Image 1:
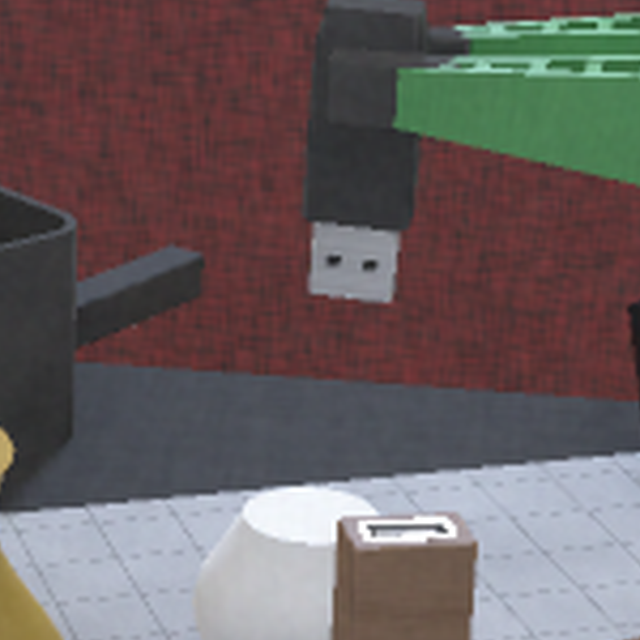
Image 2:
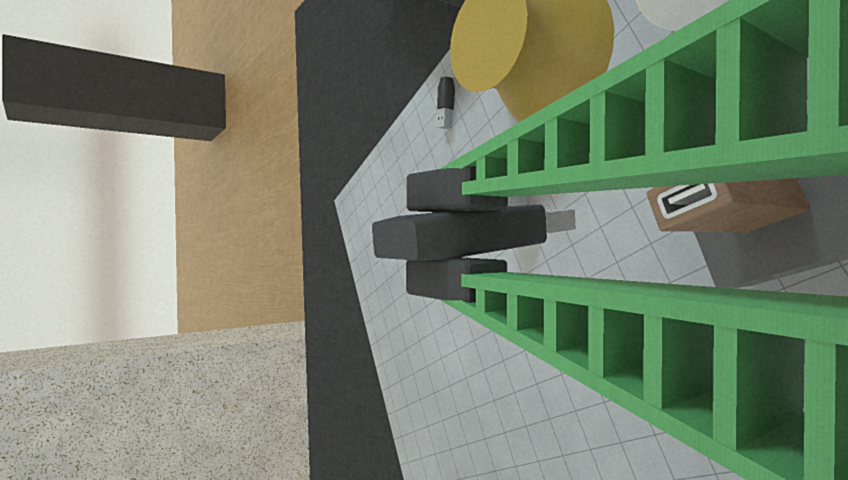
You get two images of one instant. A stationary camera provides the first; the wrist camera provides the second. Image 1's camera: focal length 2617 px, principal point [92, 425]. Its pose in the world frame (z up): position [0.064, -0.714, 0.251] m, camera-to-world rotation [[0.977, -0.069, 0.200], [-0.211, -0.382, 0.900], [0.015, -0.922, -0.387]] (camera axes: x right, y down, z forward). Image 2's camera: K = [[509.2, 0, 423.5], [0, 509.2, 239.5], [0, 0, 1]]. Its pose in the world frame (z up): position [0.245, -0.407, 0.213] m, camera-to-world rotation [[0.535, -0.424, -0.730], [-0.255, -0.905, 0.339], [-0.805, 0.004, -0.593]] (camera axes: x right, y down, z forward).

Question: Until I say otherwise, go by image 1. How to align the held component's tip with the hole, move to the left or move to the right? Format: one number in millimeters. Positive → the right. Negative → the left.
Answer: 10
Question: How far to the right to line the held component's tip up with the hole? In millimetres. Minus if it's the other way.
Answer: 10
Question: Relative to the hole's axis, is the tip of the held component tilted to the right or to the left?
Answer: Left
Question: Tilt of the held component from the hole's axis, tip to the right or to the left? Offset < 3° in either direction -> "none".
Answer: none
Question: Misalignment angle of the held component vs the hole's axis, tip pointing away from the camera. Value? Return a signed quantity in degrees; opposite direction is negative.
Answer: 6
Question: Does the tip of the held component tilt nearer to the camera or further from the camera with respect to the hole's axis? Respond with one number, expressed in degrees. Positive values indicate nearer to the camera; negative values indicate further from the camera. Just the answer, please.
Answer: -6
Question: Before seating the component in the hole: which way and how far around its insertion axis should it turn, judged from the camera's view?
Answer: counterclockwise 21°
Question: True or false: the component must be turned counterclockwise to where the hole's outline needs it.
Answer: True
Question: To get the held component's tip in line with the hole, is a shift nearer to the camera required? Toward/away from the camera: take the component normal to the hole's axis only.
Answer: No
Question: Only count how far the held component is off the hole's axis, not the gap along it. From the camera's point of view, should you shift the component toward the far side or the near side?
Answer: The far side
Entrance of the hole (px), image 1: [407, 529]
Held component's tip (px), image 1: [351, 292]
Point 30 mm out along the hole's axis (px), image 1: [419, 346]
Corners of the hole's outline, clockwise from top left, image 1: [364, 525], [442, 521], [450, 534], [371, 538]
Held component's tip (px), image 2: [553, 219]
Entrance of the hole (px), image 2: [685, 196]
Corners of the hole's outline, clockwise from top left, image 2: [661, 198], [705, 177], [712, 195], [667, 214]
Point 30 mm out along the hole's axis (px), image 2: [618, 190]
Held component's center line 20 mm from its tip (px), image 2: [491, 227]
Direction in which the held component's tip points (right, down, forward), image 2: [0.78, -0.10, 0.62]
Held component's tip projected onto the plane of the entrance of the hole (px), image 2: [649, 222]
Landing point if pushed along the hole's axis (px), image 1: [337, 540]
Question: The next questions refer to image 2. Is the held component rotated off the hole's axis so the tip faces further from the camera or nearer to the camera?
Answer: Further
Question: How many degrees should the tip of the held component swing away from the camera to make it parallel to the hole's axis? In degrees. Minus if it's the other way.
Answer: -3
